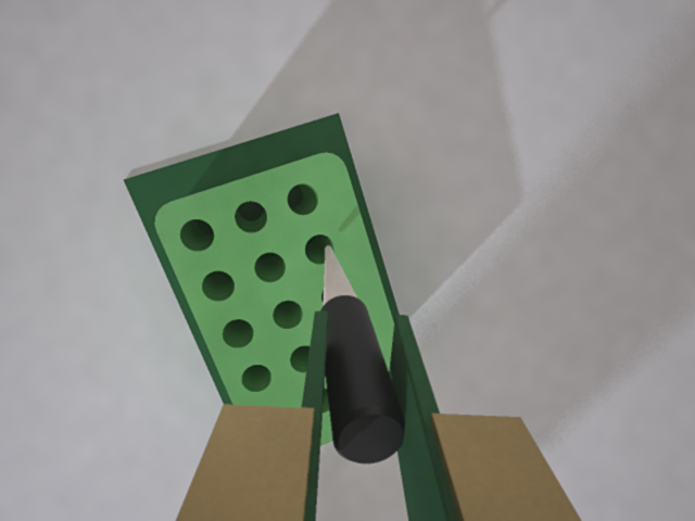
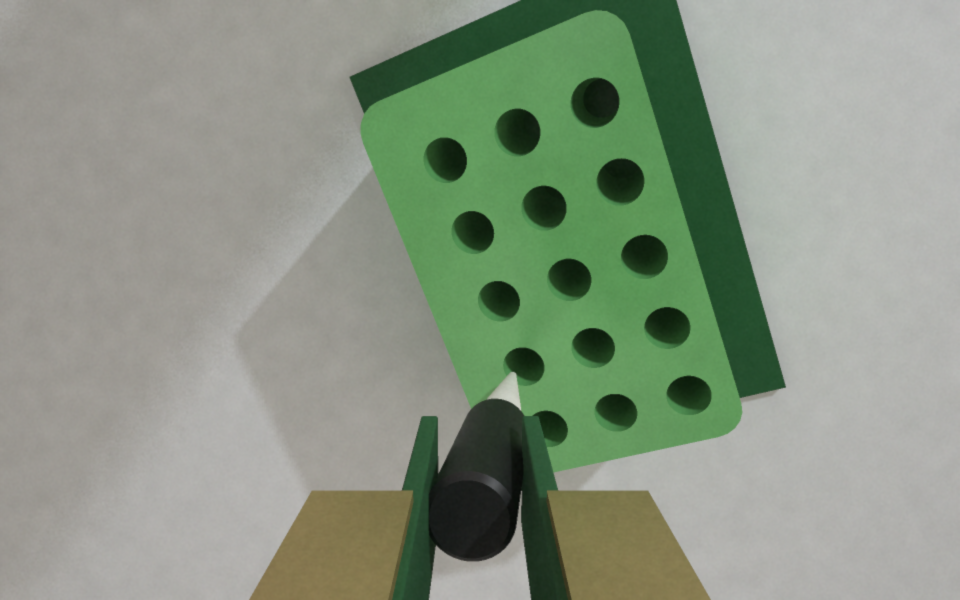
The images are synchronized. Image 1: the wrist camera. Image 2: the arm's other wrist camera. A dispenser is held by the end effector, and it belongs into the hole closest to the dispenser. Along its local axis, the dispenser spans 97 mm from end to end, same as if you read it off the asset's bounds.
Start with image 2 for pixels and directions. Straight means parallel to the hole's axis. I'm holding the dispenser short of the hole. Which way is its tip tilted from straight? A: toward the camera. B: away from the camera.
B
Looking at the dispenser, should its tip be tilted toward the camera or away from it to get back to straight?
toward
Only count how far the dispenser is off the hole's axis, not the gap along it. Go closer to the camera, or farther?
Closer.
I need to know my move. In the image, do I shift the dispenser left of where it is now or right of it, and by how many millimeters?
Right of it, 2.1 mm
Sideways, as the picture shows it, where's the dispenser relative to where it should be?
Too far left
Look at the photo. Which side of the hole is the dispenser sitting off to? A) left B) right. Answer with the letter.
A
